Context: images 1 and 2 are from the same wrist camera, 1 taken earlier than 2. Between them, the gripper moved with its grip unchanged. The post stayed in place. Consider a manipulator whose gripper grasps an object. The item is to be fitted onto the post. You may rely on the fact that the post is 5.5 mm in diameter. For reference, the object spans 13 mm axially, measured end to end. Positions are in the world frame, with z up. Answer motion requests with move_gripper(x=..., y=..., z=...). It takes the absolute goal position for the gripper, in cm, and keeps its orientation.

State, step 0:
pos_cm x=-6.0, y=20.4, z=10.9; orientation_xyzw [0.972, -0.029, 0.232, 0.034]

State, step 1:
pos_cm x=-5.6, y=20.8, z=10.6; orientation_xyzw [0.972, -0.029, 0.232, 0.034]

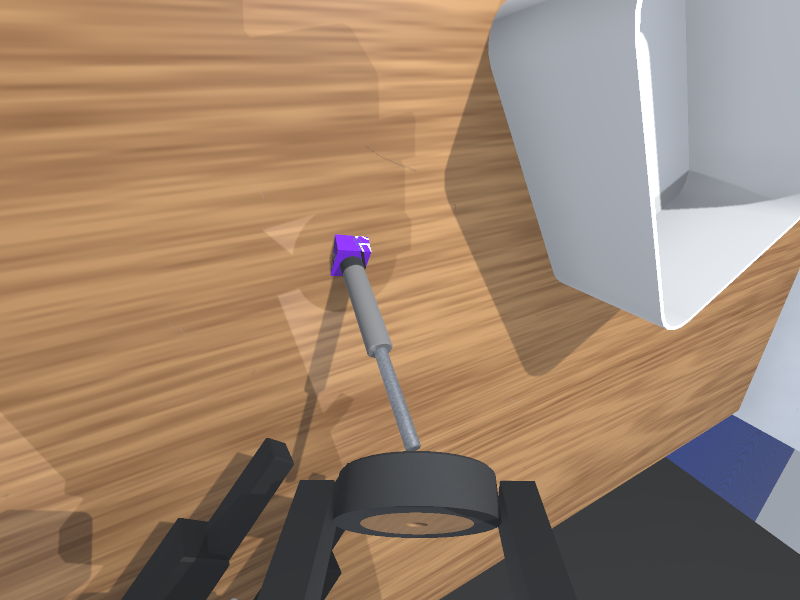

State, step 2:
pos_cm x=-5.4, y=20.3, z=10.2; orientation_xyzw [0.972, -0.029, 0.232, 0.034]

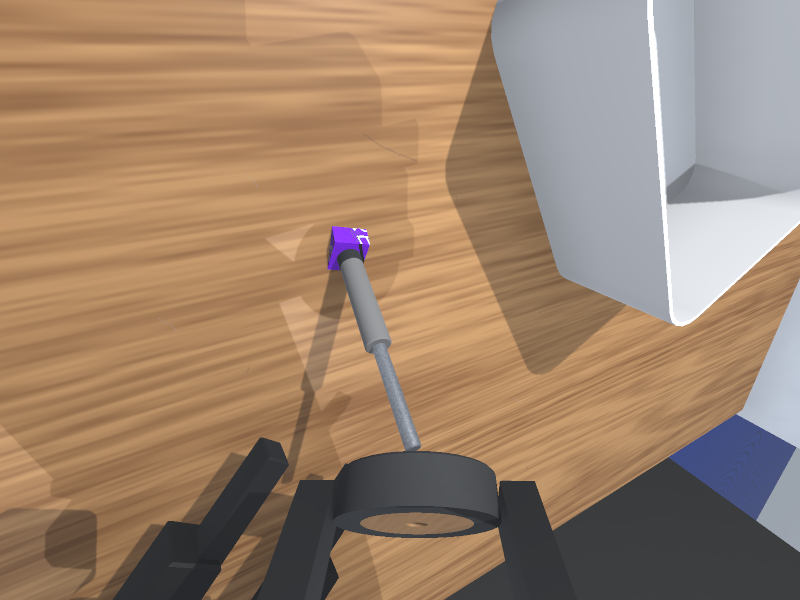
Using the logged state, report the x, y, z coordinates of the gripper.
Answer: x=-5.4, y=20.3, z=10.2

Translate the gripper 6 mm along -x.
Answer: move_gripper(x=-6.0, y=20.3, z=10.2)
